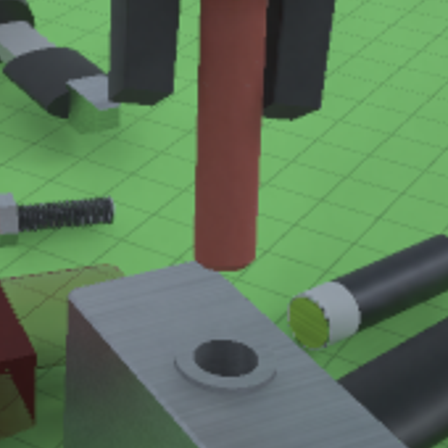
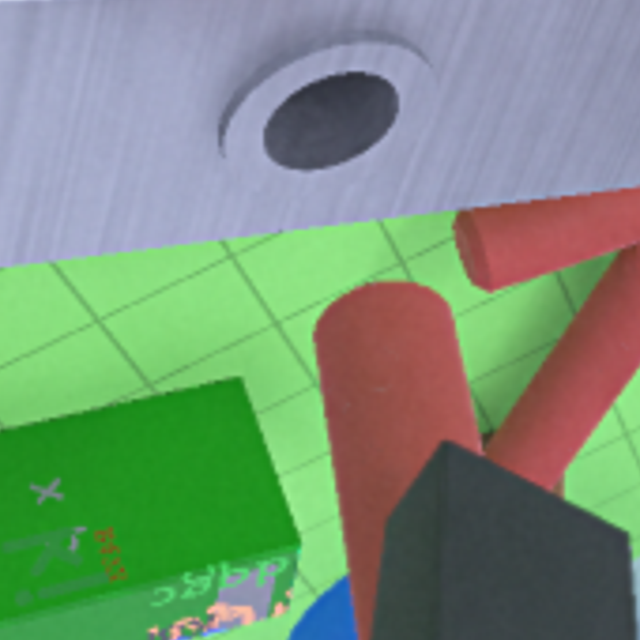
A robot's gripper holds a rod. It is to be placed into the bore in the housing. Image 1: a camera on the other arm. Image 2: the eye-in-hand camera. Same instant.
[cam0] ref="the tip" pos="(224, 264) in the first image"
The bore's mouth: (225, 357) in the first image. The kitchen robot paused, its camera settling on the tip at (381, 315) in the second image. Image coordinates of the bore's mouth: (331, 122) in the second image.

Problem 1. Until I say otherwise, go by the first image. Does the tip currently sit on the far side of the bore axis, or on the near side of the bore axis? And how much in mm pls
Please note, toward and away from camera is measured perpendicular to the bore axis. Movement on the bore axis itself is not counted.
Far side, 1.2 mm
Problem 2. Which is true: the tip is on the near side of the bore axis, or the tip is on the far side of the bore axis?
Far side
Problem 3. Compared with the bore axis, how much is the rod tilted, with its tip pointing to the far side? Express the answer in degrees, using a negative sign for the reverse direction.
-13
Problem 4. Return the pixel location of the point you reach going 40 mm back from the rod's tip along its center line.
(232, 38)
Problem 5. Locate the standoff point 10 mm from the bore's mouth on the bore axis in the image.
(231, 313)
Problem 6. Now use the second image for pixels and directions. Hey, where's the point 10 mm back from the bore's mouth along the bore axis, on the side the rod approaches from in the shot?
(371, 212)
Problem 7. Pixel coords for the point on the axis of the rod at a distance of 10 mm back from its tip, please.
(399, 416)
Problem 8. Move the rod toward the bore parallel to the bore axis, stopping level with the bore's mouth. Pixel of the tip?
(303, 133)
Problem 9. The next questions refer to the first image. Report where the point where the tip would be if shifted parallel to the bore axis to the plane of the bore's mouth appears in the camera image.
(214, 352)
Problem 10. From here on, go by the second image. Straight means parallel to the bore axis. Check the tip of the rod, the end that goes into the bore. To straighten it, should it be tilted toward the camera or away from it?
Toward the camera
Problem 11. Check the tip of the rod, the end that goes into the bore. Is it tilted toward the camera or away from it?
Away from it
